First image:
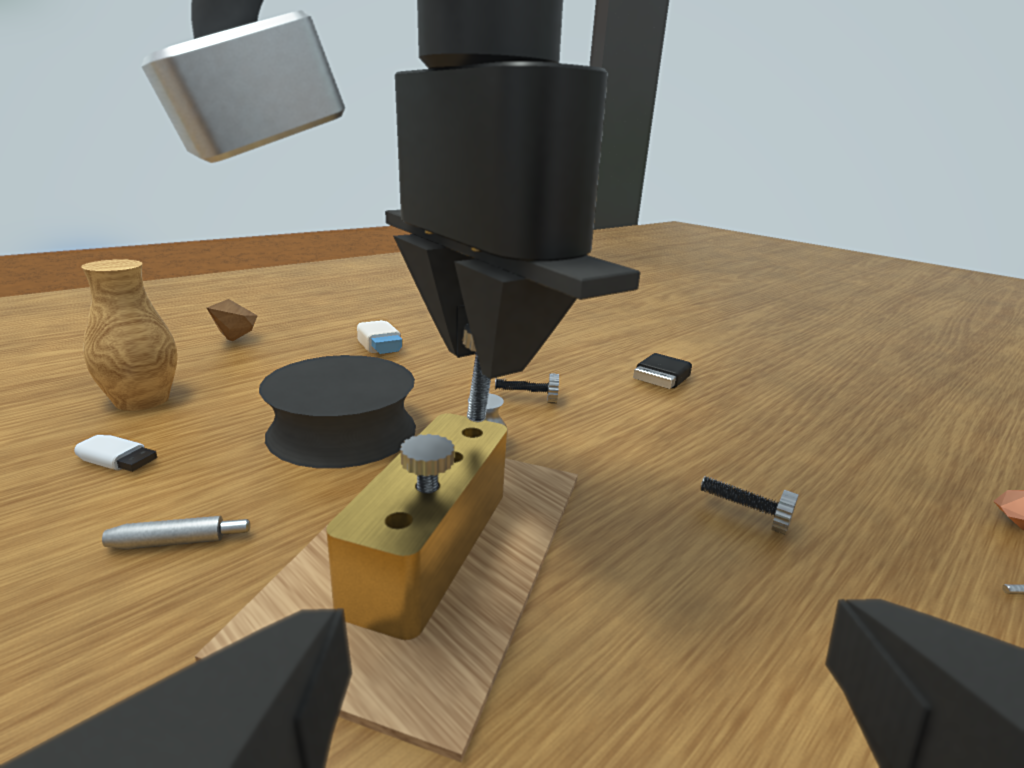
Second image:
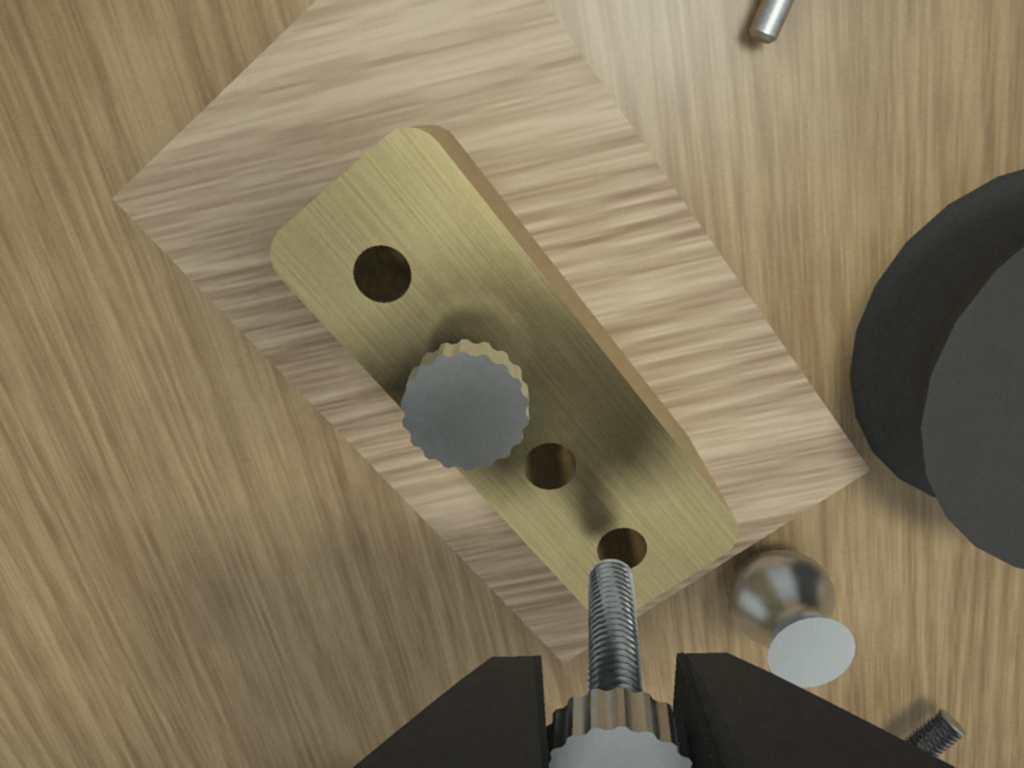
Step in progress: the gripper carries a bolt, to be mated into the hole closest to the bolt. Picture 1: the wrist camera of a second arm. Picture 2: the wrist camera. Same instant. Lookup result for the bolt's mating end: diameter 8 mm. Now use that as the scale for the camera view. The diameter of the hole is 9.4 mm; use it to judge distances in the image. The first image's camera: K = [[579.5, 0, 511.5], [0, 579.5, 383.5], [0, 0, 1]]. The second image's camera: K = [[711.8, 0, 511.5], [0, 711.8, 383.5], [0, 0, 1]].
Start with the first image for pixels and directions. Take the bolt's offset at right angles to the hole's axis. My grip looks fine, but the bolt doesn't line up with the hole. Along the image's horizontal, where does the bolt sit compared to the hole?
To the right of it.
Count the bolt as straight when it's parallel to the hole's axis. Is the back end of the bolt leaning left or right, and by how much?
Right, 5°
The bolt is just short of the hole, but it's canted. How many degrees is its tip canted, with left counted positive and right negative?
+5°
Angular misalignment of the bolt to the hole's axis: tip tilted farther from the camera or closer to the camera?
farther
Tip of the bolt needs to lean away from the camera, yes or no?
No
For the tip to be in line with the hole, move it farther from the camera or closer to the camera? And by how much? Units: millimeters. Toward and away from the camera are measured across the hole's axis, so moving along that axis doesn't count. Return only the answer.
farther, 3.1 mm
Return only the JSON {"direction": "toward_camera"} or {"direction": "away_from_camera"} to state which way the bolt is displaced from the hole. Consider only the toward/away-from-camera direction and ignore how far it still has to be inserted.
{"direction": "toward_camera"}
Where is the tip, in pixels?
(476, 417)
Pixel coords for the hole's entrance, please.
(472, 432)
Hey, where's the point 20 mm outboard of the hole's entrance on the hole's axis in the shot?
(473, 390)
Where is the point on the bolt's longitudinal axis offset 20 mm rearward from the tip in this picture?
(481, 376)
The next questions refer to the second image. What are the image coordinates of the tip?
(610, 576)
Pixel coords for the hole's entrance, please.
(622, 549)
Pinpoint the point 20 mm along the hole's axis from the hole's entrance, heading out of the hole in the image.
(641, 619)
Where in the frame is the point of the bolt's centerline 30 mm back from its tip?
(616, 714)
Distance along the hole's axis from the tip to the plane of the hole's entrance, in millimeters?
8.9 mm
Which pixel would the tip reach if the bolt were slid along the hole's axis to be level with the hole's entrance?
(604, 547)
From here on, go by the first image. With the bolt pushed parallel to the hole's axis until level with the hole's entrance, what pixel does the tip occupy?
(475, 436)
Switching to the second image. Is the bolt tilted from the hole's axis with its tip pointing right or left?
right
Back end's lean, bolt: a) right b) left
b
